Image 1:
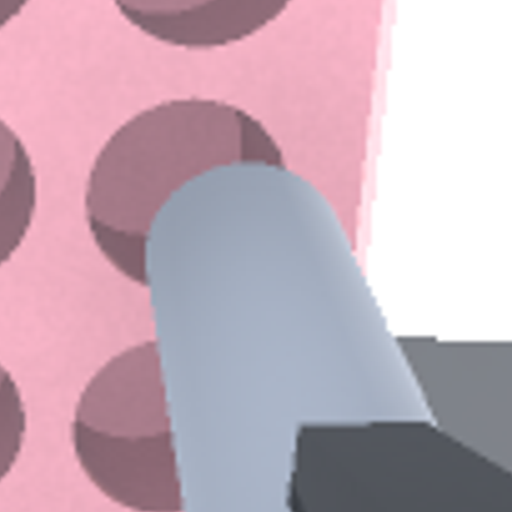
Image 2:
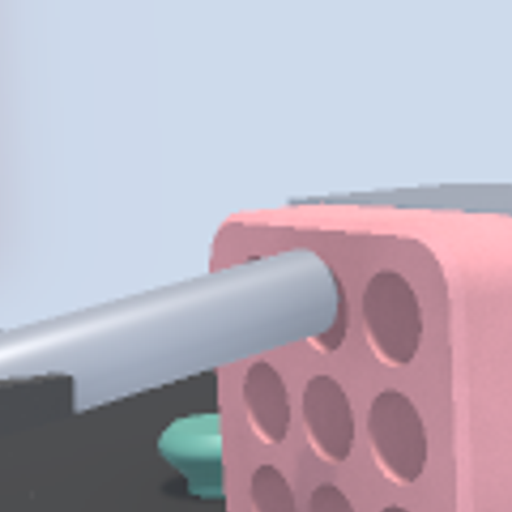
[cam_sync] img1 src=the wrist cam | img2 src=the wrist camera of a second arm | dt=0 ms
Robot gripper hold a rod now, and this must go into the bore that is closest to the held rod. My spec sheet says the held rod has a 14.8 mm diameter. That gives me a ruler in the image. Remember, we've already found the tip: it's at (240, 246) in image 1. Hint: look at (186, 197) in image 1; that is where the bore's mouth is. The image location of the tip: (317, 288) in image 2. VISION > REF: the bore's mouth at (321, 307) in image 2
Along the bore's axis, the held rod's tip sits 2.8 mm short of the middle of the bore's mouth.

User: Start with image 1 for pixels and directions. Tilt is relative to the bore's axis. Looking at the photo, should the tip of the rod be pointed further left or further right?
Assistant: It should be pointed further left.
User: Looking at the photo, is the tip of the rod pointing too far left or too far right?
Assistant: It's pointing too far right.
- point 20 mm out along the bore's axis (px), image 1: (245, 276)
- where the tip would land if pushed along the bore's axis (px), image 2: (330, 286)
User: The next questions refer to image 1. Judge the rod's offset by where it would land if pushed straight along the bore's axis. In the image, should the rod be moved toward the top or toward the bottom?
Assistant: Top
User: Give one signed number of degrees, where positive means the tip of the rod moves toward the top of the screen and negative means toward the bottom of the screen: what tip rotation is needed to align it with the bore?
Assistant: -3
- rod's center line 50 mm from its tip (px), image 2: (62, 365)
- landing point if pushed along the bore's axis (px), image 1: (232, 235)
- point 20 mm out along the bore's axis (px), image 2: (222, 322)
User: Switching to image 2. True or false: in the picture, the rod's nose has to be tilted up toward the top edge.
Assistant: False
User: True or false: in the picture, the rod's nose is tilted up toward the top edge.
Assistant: True
